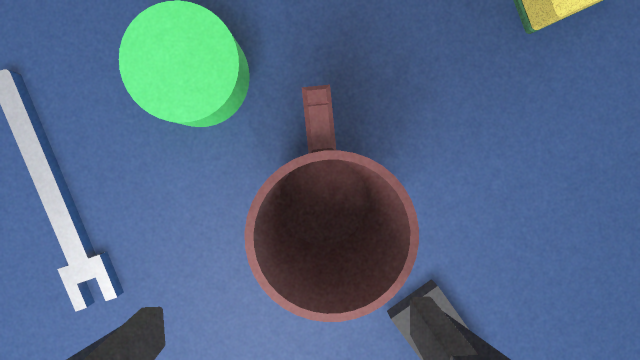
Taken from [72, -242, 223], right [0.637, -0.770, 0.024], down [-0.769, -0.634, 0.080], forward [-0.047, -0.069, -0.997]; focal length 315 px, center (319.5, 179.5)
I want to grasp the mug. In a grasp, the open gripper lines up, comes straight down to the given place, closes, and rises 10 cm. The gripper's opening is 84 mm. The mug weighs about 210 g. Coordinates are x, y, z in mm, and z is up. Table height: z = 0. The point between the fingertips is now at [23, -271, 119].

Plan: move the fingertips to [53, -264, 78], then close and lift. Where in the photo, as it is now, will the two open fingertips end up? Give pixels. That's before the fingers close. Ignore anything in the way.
[234, 220] and [413, 214]

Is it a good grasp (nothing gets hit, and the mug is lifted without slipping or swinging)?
Yes.

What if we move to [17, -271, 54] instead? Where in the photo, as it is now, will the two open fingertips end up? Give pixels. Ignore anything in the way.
[214, 269] and [367, 263]

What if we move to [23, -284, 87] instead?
[221, 304] and [409, 297]

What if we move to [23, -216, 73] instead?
[115, 202] and [293, 197]
